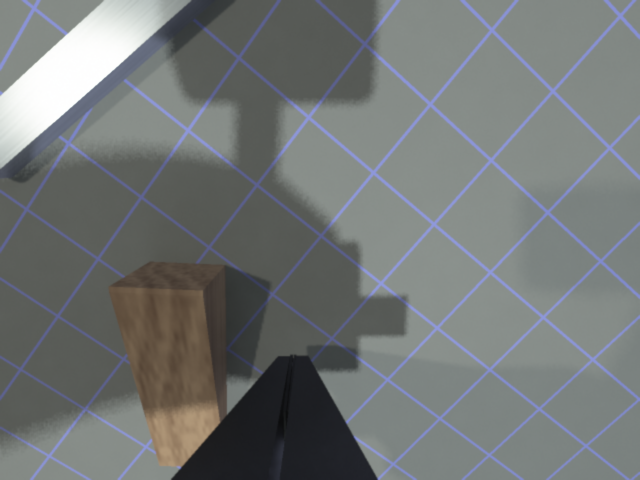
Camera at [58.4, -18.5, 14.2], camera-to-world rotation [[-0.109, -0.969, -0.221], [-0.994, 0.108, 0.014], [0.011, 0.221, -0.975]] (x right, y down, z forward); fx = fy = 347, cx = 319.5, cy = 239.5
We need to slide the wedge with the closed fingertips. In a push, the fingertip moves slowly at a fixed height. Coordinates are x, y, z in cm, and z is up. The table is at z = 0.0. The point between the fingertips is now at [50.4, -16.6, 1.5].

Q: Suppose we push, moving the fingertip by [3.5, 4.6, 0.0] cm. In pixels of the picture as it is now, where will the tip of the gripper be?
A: [165, 298]

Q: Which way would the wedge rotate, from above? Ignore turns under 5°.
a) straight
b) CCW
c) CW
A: b

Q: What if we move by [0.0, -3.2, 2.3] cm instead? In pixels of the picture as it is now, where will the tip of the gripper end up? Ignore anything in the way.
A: [382, 396]

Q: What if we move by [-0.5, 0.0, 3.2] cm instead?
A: [289, 438]

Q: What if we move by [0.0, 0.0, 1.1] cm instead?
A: [291, 383]
